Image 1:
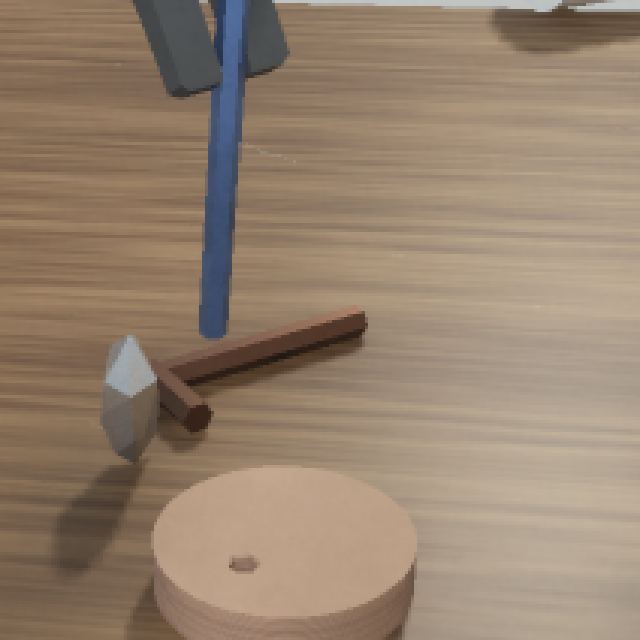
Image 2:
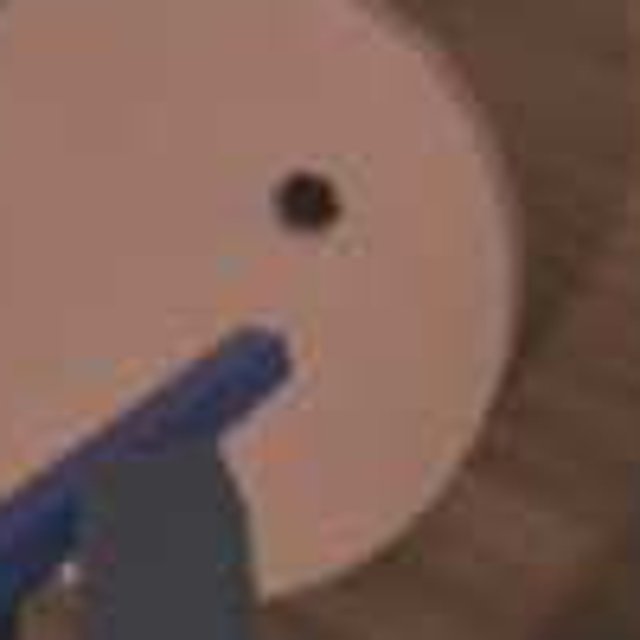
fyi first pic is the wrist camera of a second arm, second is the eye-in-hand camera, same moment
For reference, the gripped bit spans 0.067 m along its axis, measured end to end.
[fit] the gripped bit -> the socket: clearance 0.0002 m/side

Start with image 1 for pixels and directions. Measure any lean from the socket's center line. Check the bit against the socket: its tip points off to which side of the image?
Left
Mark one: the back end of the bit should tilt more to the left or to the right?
left
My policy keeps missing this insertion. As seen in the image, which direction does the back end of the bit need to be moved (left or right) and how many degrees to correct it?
Left, 4 degrees
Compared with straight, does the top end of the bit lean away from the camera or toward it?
away
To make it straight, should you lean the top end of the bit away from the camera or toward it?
toward
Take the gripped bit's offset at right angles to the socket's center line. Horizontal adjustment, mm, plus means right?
4.4 mm
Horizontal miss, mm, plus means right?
-4.4 mm
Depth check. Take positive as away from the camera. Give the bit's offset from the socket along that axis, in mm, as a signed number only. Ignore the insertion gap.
+2.5
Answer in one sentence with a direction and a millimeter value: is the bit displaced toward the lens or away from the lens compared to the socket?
It is displaced 2.5 mm away from the lens.
